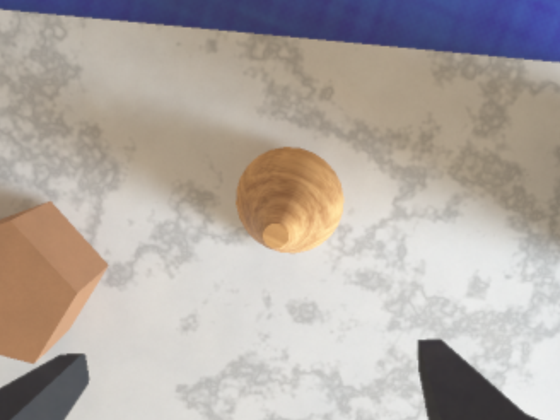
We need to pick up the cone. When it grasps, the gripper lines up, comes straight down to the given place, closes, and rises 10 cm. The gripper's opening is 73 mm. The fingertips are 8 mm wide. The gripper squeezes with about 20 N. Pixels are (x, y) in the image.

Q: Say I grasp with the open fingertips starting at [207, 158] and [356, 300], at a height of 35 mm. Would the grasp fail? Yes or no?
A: No
